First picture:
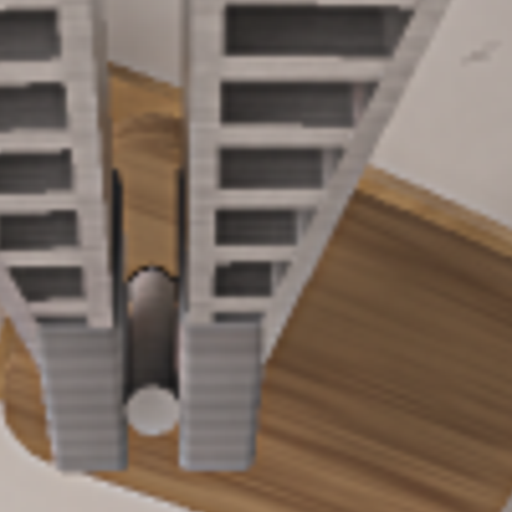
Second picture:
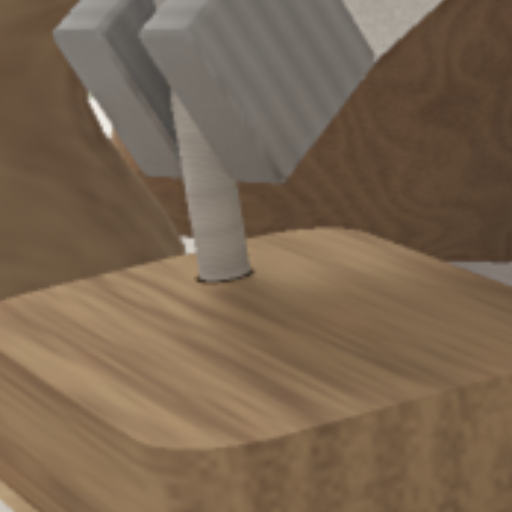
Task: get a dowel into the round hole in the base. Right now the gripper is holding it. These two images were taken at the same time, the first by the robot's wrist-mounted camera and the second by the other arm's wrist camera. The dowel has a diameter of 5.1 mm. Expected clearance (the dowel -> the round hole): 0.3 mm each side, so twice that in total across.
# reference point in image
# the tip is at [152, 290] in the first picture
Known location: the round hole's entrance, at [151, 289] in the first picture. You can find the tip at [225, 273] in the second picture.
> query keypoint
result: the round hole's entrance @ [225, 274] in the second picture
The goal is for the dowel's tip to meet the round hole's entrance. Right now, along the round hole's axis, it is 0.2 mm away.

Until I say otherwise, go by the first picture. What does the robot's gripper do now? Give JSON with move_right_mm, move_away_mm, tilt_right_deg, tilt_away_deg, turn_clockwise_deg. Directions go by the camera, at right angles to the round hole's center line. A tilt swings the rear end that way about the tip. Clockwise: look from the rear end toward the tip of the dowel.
{"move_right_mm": -0.1, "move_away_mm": 0.0, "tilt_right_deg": 0, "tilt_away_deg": 0, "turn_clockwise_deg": 0}
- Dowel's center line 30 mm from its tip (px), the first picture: [152, 408]
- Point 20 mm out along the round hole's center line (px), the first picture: [152, 362]
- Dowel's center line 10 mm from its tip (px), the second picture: [209, 175]
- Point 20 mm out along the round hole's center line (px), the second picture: [193, 78]
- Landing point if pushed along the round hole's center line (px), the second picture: [225, 274]
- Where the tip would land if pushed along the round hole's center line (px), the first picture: [152, 289]
